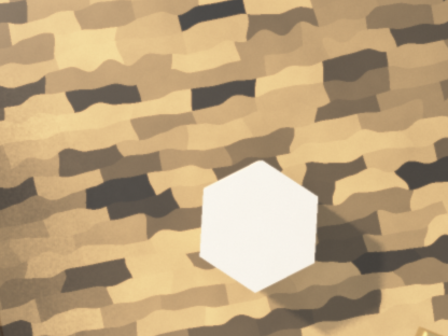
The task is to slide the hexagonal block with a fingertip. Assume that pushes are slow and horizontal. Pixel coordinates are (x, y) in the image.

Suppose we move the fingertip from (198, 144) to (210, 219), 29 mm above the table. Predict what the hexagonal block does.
It slides, and turns counterclockwise by about 35° (seen from above).
